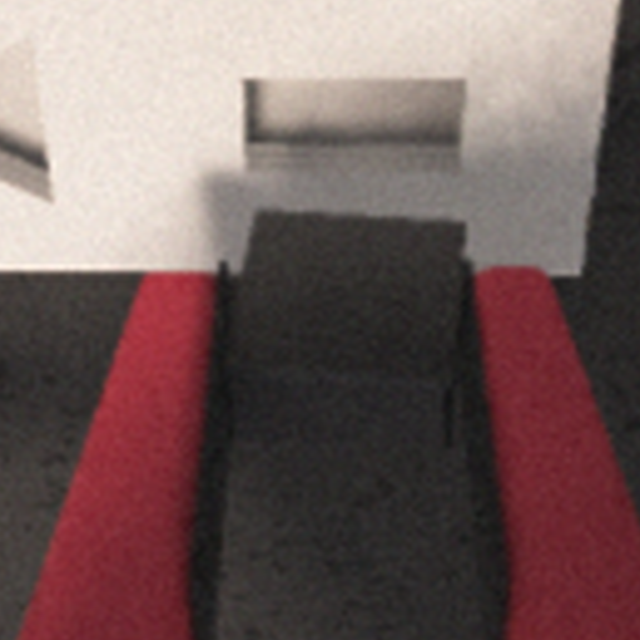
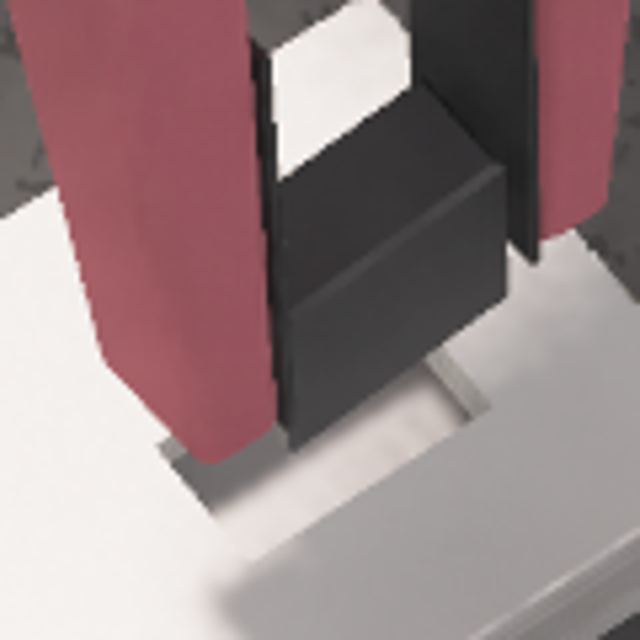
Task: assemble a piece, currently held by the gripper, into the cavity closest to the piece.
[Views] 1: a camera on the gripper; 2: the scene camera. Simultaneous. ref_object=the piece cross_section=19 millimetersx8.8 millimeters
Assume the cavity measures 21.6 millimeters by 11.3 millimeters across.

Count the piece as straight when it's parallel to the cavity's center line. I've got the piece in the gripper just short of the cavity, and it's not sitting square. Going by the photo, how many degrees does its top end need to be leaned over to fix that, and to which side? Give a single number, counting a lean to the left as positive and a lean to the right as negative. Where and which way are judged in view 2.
-4°
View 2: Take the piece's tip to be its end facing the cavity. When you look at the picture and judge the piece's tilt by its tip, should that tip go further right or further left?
The tip should go further left.
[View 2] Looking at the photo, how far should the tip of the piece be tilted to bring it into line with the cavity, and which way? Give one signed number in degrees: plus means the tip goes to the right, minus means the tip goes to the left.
-4°
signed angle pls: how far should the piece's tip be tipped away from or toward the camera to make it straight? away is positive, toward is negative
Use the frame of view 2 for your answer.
-4°
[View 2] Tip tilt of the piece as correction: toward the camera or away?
As correction, the tip should be tilted 4° toward the camera.
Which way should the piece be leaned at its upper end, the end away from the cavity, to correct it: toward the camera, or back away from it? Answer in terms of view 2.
Back away from it
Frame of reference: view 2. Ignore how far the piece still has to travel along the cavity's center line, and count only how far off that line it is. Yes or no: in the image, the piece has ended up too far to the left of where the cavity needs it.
No
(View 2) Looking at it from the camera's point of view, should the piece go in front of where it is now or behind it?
behind
